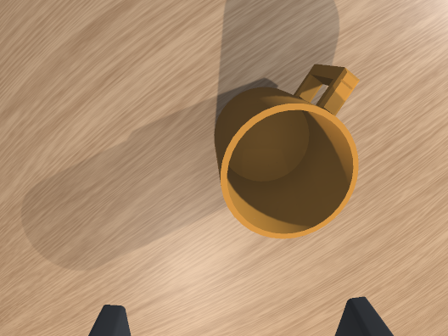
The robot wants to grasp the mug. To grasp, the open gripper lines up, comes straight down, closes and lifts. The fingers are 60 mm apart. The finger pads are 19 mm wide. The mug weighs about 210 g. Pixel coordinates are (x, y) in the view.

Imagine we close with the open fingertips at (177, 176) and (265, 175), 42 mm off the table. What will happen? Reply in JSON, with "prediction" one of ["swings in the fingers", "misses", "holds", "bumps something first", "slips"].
{"prediction": "holds"}
